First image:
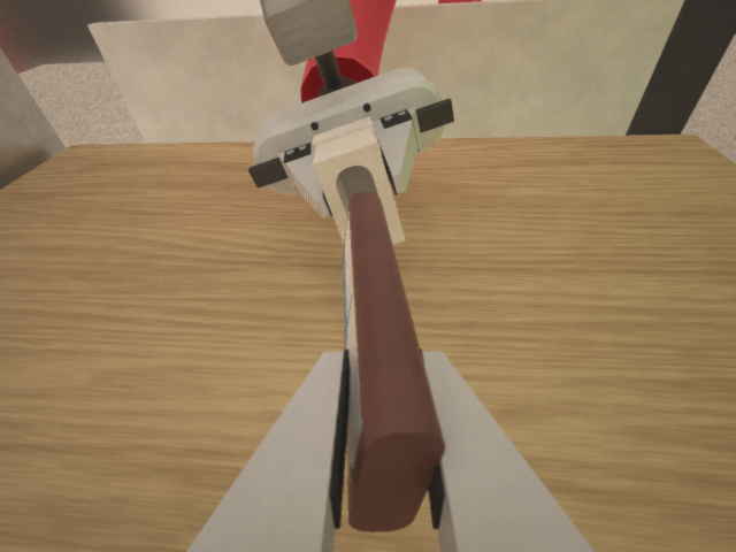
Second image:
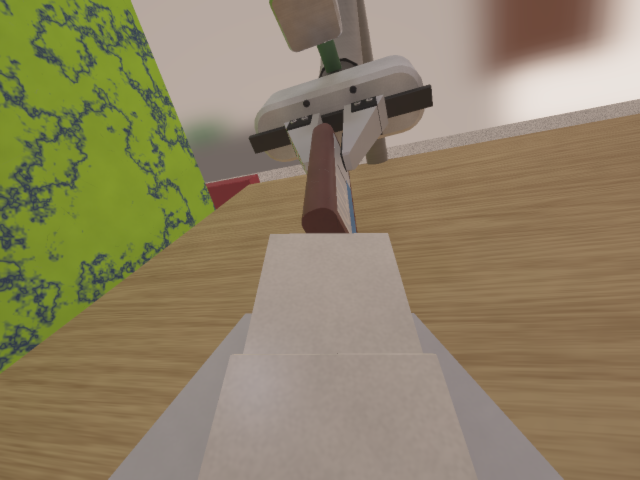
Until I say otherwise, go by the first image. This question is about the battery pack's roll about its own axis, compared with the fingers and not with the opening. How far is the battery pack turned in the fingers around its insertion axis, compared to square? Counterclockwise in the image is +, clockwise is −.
-9°
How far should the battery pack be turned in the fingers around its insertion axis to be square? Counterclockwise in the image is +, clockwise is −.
9°
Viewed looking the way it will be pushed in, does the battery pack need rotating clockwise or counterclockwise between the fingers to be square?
counterclockwise
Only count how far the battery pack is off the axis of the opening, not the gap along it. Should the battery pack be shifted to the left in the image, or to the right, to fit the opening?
It should be shifted to the right.
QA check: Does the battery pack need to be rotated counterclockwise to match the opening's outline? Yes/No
Yes
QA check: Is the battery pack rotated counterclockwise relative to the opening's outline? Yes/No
No
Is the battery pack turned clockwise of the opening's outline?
Yes.
